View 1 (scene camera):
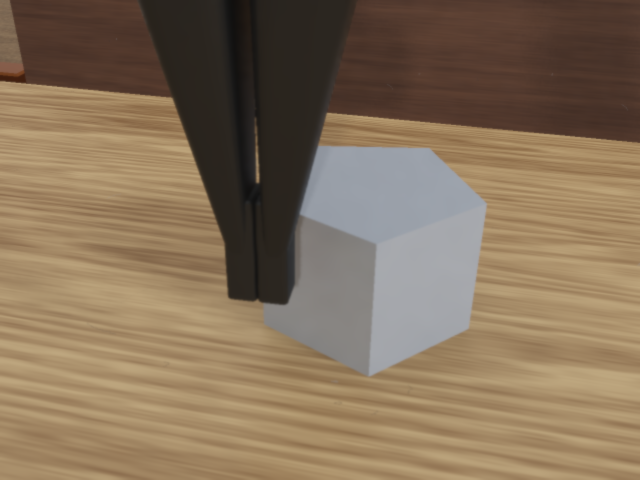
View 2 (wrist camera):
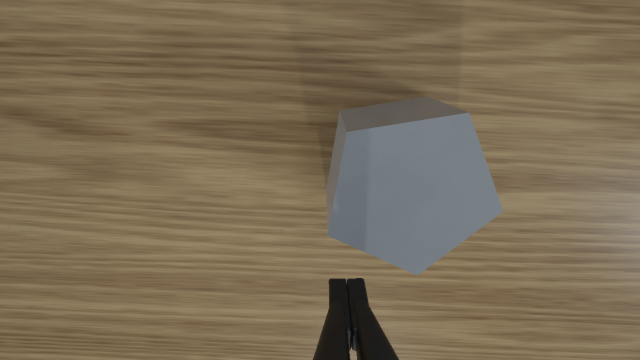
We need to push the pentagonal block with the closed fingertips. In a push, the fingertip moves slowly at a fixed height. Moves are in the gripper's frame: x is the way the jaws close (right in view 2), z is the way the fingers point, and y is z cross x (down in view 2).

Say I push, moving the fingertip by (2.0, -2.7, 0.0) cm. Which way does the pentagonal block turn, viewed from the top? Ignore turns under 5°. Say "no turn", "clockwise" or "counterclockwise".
counterclockwise
